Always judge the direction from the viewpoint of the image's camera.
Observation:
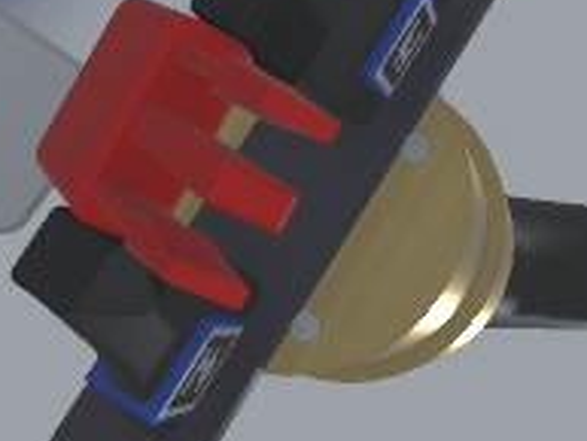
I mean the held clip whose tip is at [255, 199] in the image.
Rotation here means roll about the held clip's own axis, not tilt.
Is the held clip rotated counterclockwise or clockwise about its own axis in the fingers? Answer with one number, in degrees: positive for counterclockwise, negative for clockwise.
4.3
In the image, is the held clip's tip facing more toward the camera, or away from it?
Toward
